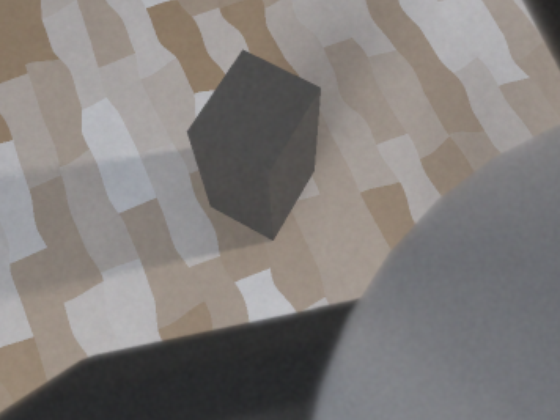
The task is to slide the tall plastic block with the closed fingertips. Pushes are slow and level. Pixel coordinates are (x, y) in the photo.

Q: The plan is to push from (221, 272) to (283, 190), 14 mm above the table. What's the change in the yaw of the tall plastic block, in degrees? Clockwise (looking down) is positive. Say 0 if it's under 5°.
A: -45
